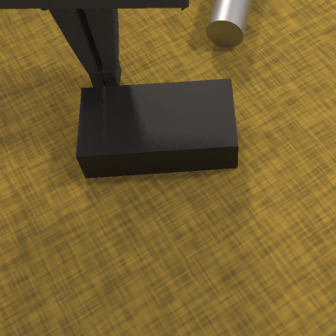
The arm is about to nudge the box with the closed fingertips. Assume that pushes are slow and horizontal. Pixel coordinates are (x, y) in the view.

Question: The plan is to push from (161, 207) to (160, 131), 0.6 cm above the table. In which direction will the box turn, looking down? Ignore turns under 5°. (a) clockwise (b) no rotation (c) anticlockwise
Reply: b
